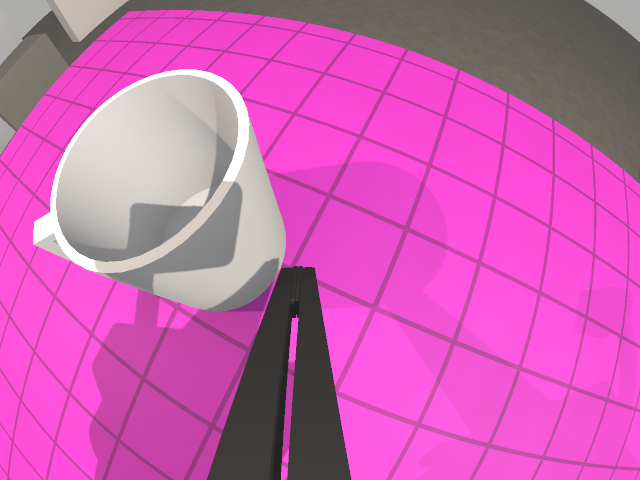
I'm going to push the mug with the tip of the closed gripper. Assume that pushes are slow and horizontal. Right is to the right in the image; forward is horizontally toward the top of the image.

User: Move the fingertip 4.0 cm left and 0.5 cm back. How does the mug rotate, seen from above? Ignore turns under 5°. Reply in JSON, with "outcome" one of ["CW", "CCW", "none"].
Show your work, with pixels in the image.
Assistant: The push goes from [298, 274] to [205, 284].
In the image, it goes mostly left.
The center of mass is at [182, 220]. Projected to the push's height, it's at [174, 212].
The push's line passes below the center of mass.
Pushing left, below the center of mass, turns it clockwise.
Answer: {"outcome": "CW"}

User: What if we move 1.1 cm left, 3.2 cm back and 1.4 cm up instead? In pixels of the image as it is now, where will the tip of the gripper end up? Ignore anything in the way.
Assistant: [262, 355]

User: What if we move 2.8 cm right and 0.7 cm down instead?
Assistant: [366, 277]

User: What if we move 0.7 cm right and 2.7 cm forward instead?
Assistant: [316, 213]

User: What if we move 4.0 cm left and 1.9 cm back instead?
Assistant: [203, 317]

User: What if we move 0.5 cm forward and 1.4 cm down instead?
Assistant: [301, 270]

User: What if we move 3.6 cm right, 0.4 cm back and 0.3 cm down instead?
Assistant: [386, 284]

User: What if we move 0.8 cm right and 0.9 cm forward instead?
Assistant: [319, 252]
